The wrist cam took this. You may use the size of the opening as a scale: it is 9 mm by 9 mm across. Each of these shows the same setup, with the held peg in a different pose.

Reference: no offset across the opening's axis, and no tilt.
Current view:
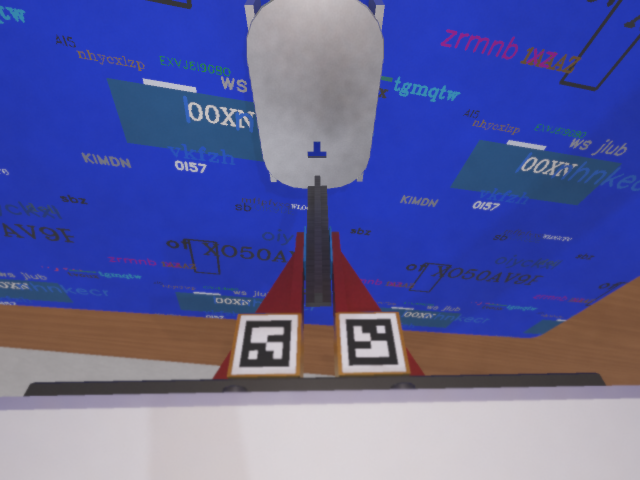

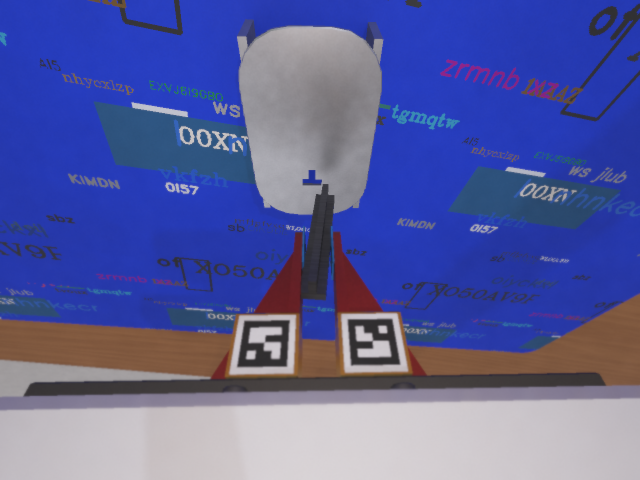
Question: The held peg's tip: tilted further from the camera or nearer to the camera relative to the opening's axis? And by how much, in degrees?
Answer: further, 9 degrees
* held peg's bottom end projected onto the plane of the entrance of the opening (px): [324, 175]
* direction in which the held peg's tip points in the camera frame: [0.07, -0.63, 0.77]

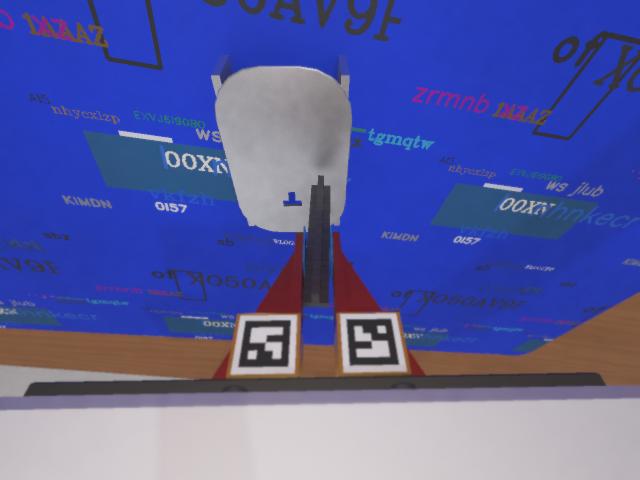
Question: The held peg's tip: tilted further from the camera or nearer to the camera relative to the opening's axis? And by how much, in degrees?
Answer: 0 degrees
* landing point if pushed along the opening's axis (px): [320, 170]
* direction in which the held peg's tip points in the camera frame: [0.02, -0.76, 0.65]

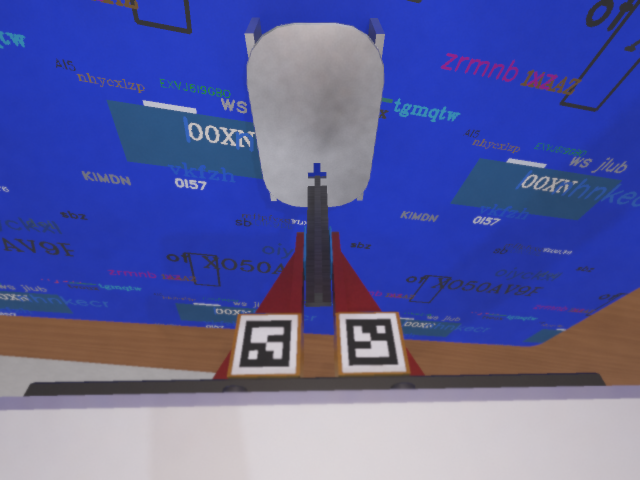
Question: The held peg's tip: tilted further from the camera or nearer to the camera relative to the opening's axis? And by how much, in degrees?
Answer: 0 degrees
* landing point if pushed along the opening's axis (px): [317, 159]
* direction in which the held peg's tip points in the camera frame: [-0.02, -0.75, 0.66]

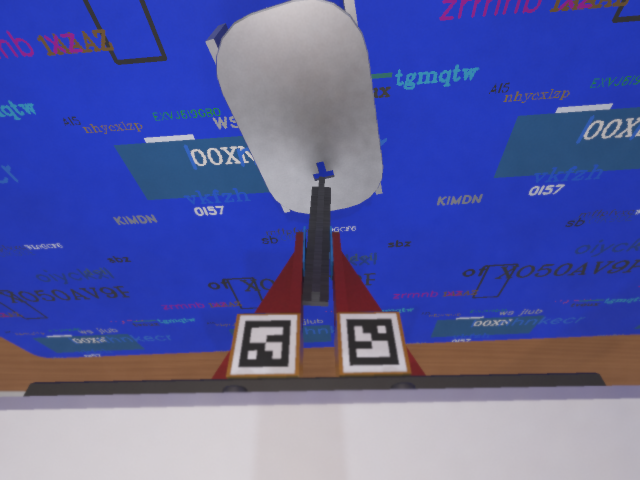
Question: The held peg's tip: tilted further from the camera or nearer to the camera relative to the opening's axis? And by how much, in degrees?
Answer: nearer, 1 degree
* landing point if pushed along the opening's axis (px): [321, 176]
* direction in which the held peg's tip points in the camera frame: [0.03, -0.74, 0.68]

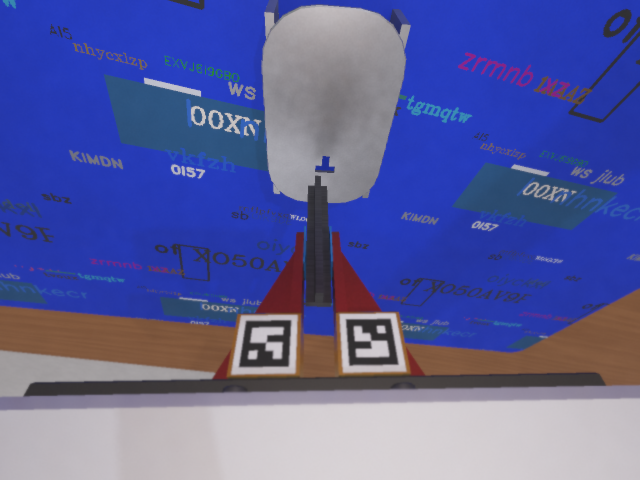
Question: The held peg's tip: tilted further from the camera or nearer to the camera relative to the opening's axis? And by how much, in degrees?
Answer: 0 degrees
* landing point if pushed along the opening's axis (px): [317, 161]
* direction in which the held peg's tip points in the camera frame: [-0.02, -0.75, 0.66]

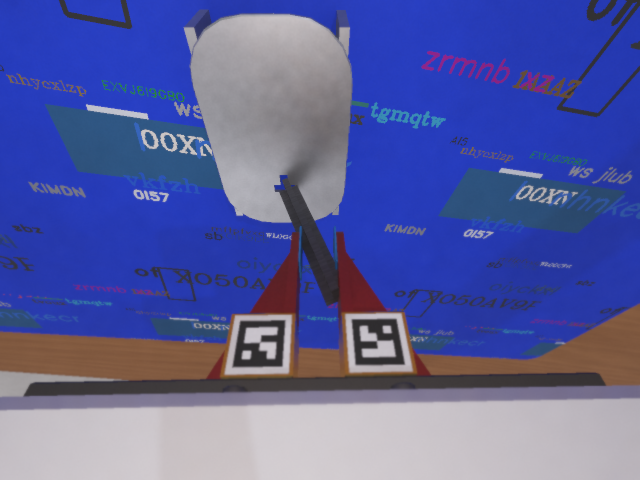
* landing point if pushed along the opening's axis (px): [287, 183]
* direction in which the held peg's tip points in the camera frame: [-0.35, -0.70, 0.62]

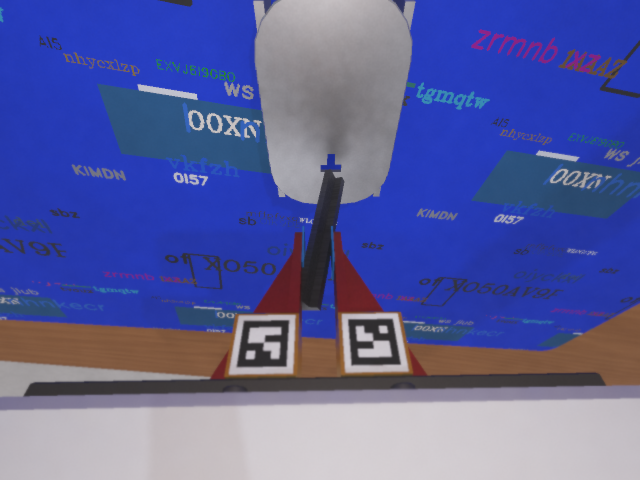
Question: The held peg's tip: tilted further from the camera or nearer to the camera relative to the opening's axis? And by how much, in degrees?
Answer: nearer, 9 degrees
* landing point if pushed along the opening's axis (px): [331, 163]
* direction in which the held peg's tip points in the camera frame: [0.17, -0.84, 0.52]
